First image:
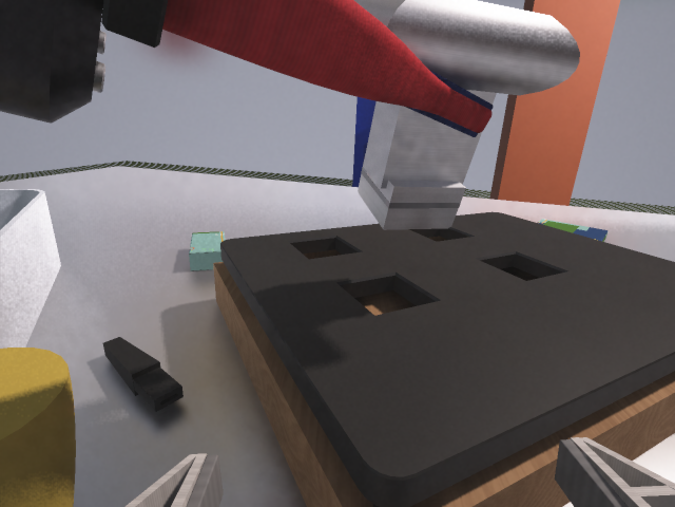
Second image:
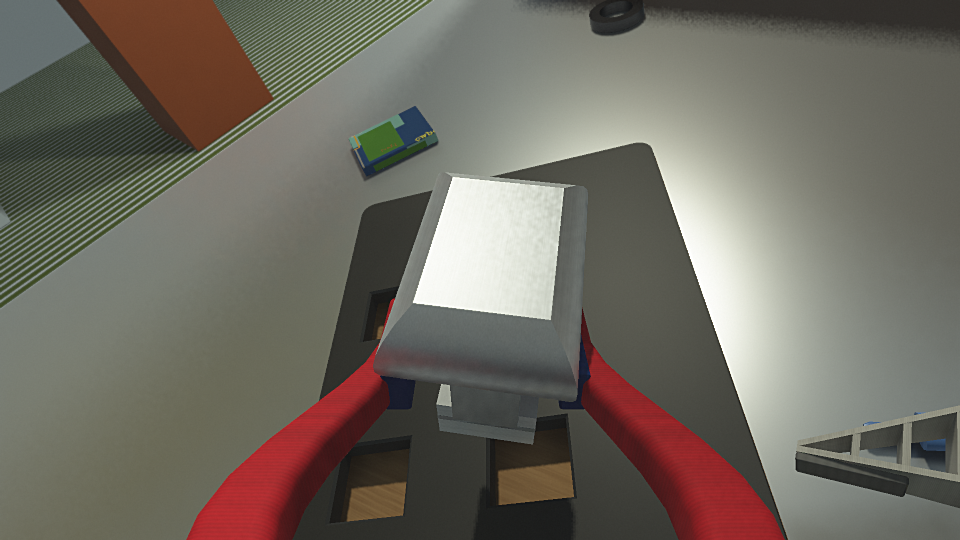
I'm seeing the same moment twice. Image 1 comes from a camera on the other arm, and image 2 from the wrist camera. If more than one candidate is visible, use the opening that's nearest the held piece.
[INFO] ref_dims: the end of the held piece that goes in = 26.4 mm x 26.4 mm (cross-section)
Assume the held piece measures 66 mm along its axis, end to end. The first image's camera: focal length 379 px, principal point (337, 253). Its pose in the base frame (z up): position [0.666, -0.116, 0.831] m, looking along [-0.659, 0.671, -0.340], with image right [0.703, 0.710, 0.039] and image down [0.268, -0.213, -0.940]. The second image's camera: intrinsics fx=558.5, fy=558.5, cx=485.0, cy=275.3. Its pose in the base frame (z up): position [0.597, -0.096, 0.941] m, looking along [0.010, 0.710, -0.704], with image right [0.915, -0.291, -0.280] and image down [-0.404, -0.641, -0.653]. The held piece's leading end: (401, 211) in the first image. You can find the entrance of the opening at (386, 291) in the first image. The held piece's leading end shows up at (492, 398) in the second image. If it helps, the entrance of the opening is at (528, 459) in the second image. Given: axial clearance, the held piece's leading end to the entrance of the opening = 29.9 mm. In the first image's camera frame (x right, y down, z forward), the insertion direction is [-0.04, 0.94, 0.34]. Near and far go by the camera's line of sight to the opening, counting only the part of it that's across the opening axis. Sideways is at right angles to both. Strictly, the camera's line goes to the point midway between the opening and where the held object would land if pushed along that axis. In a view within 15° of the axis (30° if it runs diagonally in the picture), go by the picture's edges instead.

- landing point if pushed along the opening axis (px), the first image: (394, 284)
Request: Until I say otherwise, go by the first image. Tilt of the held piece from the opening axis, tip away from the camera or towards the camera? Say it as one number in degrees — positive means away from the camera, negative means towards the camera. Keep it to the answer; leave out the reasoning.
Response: 14
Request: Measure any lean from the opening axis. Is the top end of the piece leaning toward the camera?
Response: Yes
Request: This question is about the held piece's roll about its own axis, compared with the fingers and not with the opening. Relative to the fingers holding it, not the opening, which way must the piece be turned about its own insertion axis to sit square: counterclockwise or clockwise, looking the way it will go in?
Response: Counterclockwise
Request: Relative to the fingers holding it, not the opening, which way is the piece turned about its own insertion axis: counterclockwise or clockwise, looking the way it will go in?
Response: Clockwise
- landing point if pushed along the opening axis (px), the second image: (517, 442)
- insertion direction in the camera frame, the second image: [0.28, 0.65, 0.70]
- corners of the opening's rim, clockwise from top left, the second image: (488, 426), (565, 416), (573, 495), (489, 504)
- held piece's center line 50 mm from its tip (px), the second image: (494, 288)
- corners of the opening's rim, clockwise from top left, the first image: (339, 283), (395, 273), (437, 299), (375, 313)
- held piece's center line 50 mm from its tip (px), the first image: (444, 62)
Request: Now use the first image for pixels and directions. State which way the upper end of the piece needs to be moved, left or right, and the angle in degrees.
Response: Left, 9 degrees
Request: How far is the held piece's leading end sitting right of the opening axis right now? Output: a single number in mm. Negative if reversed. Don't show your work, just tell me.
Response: 2.8
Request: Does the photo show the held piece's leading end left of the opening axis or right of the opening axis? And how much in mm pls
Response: right, 2.8 mm
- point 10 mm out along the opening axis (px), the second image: (521, 445)
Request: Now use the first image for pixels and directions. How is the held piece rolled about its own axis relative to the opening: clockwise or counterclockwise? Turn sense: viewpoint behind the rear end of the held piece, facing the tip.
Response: clockwise
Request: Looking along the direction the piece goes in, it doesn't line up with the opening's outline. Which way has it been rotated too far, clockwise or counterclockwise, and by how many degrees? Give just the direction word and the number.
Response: clockwise 9
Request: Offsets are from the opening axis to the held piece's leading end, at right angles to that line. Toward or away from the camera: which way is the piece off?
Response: Away from the camera
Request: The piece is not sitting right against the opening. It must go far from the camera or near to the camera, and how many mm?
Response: Near to the camera, by 6.6 mm.
